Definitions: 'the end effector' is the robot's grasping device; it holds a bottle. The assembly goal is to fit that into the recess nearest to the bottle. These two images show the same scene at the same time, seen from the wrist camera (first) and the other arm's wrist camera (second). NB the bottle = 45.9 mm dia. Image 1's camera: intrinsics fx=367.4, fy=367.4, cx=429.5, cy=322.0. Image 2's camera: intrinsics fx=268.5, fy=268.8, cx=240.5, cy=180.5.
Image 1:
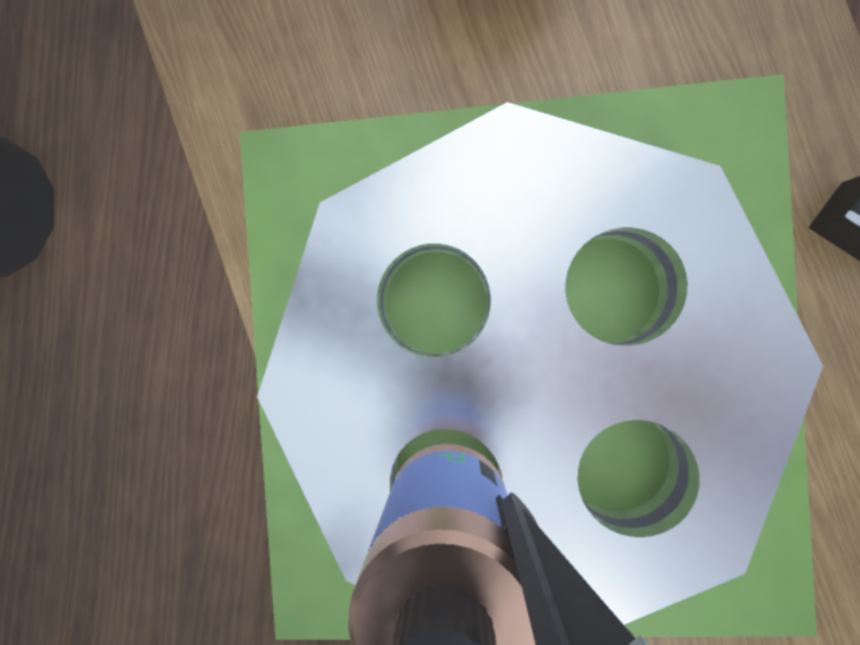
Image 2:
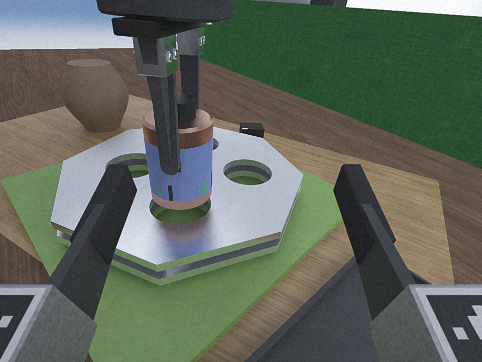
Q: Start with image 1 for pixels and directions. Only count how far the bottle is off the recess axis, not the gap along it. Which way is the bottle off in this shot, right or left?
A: It's off to the right.

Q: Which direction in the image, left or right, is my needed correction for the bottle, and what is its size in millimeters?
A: Left, 1 mm
